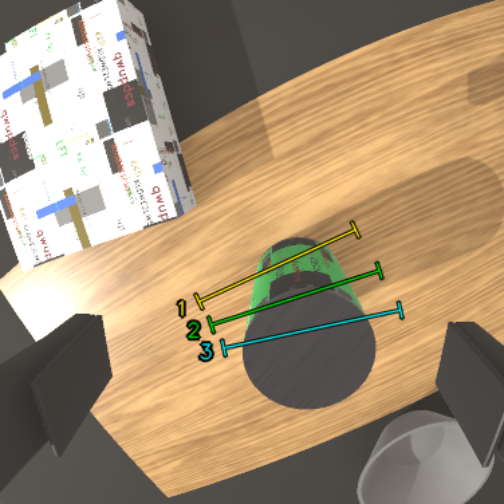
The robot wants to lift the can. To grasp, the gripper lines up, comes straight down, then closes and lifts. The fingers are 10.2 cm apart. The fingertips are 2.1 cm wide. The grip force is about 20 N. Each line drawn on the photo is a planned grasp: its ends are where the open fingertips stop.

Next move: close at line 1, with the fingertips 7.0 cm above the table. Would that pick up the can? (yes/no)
no
